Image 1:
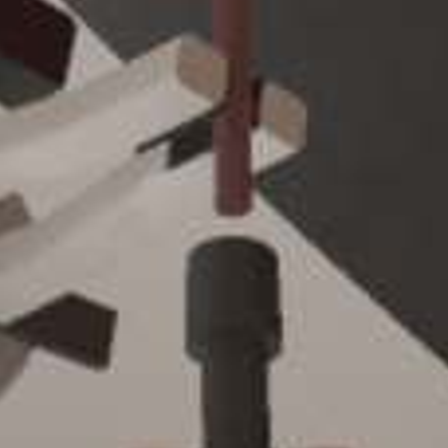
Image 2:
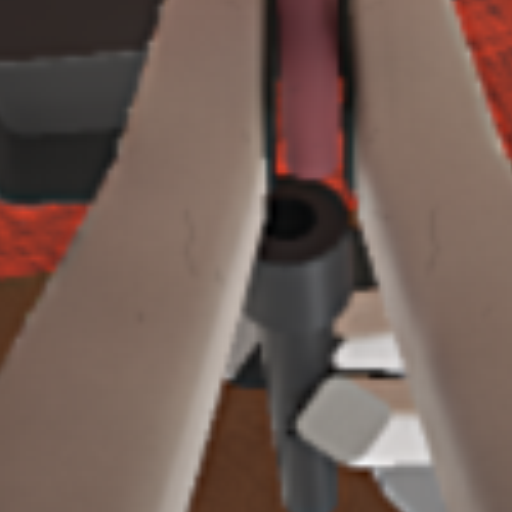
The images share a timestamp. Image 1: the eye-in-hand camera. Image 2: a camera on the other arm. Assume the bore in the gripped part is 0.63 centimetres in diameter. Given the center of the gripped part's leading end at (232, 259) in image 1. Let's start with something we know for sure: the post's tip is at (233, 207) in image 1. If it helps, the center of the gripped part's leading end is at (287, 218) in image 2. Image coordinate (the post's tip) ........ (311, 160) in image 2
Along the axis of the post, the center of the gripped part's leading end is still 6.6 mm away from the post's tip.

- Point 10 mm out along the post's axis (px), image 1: (234, 264)
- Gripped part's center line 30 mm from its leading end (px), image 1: (236, 447)
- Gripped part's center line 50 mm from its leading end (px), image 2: (303, 416)
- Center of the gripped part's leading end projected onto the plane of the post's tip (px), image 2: (286, 182)
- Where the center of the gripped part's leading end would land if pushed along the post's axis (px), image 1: (231, 222)
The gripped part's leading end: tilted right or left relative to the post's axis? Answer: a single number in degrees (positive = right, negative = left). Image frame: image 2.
-0.9
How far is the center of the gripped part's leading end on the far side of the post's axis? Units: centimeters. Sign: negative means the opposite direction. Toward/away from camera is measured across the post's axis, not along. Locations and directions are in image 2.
-0.32
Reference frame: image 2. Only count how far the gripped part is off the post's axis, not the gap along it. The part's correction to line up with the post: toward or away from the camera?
Away
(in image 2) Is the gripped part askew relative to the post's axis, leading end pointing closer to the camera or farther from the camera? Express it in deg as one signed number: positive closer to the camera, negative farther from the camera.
1.7
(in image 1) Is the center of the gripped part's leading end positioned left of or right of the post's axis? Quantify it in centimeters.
Left, 0.02 cm
